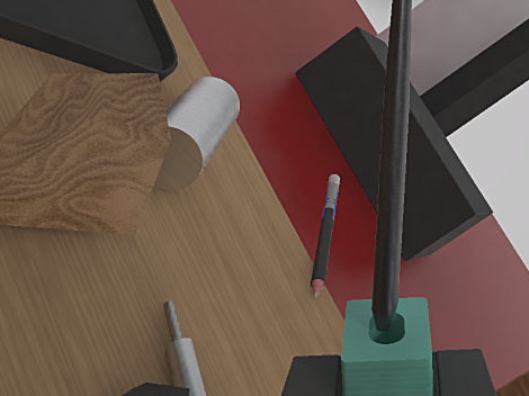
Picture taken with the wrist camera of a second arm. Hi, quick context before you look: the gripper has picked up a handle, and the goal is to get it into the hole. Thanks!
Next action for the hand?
Tilt the handle's rear end 5 degrees left and 14 degrees to the near side, pivoting on its leading end. Turn it 12 degrees counterclockwise, as seen from its rear end. Move the handle 1.0 mm to the far side. Then guide it straight in.
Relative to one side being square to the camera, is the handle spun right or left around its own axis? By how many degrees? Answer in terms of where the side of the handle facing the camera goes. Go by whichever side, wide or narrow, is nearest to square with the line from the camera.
left, 11 degrees
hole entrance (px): [386, 327]
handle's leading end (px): [383, 326]
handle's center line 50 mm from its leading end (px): [398, 67]
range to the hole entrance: 14.5 cm
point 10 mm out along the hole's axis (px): [385, 281]
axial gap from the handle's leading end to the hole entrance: 0.8 mm
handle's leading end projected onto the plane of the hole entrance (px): [383, 330]
